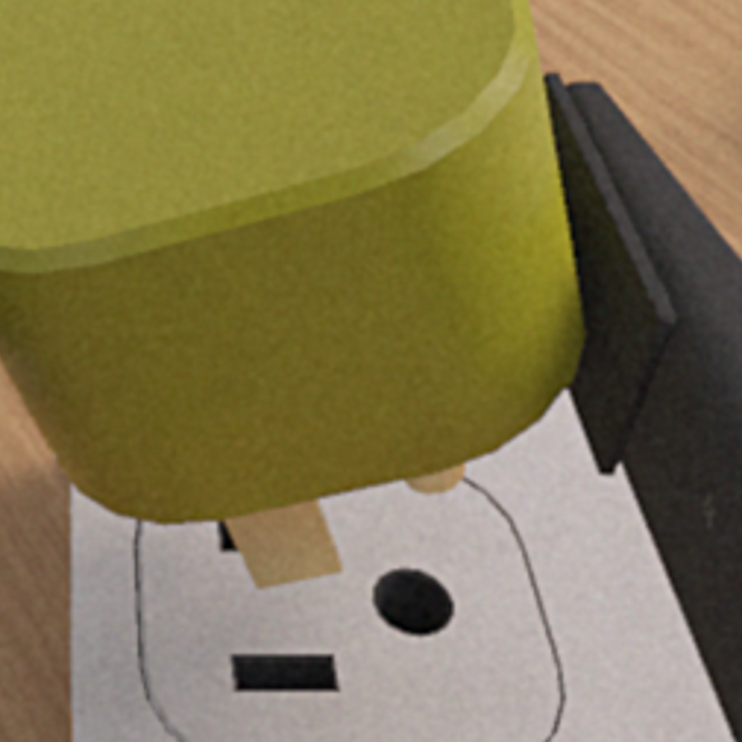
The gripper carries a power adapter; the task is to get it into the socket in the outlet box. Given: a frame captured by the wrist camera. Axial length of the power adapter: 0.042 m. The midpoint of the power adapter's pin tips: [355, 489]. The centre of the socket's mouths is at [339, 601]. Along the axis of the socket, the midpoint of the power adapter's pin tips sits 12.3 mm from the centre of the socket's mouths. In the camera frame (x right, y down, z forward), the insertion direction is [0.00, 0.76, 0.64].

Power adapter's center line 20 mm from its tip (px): [291, 309]
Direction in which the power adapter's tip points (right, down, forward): [0.34, 0.71, 0.61]
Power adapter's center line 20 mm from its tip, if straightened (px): [396, 294]
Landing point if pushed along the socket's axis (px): [335, 586]
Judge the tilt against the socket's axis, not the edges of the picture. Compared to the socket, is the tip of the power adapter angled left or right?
Right.
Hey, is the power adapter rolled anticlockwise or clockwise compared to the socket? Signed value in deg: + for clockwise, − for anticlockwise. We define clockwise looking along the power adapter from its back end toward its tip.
0.0
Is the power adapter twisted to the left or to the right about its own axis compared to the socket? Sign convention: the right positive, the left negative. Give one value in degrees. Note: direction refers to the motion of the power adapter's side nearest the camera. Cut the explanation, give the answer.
0.0
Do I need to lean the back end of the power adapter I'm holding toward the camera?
No.
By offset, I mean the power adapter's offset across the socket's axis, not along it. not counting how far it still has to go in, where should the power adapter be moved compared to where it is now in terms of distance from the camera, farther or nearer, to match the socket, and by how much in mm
nearer, 1.3 mm
